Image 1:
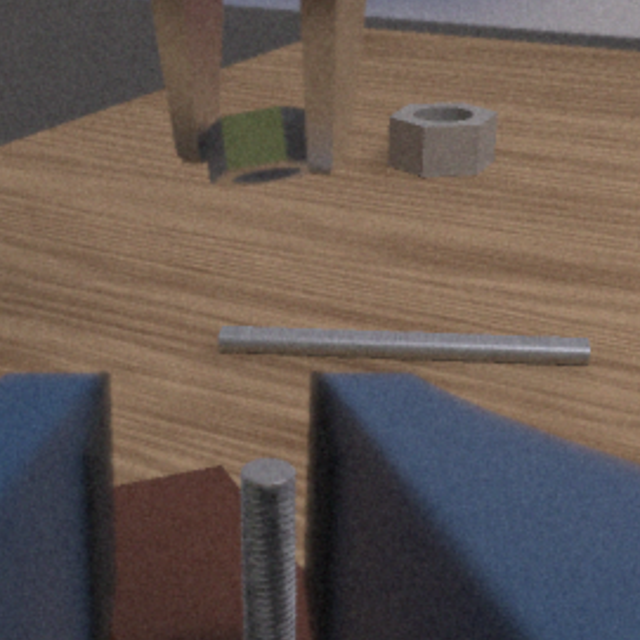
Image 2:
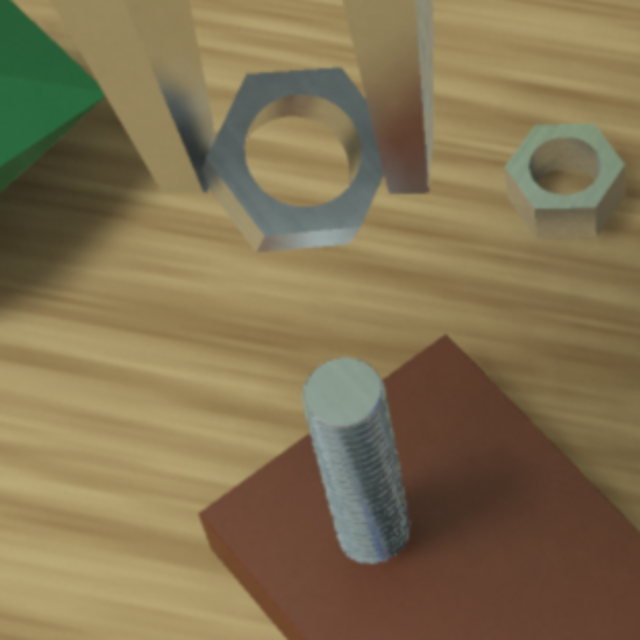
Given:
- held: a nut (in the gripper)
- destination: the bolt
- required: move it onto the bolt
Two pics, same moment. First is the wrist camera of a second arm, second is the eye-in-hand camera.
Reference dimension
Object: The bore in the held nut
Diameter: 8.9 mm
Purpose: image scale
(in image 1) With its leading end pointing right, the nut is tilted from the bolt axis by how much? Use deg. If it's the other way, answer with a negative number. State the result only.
7
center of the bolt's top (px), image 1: (267, 470)
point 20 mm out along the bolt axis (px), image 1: (266, 337)
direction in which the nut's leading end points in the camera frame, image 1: [0.13, 0.99, 0.07]
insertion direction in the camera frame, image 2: [0.00, 0.60, 0.80]
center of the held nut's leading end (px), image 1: (266, 175)
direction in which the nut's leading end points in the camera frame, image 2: [-0.26, 0.24, 0.93]
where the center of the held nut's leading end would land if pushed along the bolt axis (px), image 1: (269, 458)
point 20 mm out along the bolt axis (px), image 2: (317, 276)
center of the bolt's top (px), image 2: (342, 390)
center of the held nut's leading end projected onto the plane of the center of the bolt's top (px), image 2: (349, 421)
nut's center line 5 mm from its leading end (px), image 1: (261, 135)
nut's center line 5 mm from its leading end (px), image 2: (300, 155)
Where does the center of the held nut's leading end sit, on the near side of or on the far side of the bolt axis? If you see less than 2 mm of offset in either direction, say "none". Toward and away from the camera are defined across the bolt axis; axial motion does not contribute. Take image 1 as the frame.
far side
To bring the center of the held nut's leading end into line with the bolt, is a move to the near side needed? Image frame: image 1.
yes
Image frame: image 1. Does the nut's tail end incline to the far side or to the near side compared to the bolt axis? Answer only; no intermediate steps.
far side
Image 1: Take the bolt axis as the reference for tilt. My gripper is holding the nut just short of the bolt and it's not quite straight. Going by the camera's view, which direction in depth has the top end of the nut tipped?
Away from the camera
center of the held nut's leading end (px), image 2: (293, 170)
